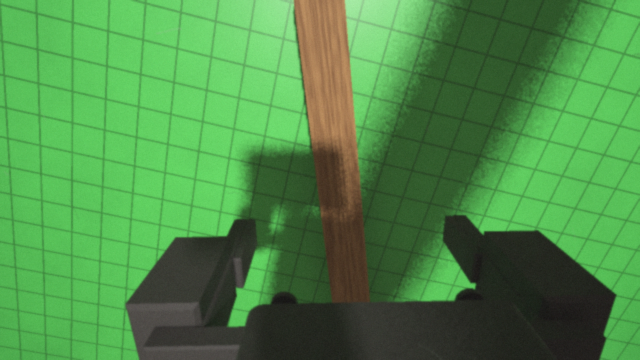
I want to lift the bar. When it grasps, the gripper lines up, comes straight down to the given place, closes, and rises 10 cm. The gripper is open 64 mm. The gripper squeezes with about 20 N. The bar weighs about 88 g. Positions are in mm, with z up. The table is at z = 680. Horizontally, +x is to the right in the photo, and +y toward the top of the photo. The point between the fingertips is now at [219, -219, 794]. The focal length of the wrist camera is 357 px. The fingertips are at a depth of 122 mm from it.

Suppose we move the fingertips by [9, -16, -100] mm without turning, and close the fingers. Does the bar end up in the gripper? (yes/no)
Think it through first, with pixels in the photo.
Open fingertips: [298, 176] and [401, 174]
Their height above the table: 15 mm
Way in: clear.
The fingers overlap it by 10 mm from their tips.
Width at the pads: 25 mm
Once gripped, the pads press on it head-on.
Weight: about 88 g
Center of mass: [339, 195], 14 mm horizontally from the middle of where it's gripped
The pads can hold that.
Answer: yes

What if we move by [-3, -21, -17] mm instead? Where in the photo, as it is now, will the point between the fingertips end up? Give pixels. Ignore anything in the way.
[336, 254]

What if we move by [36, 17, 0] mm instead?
[459, 183]

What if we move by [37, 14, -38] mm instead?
[428, 157]

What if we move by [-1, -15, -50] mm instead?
[337, 208]

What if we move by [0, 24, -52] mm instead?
[341, 127]
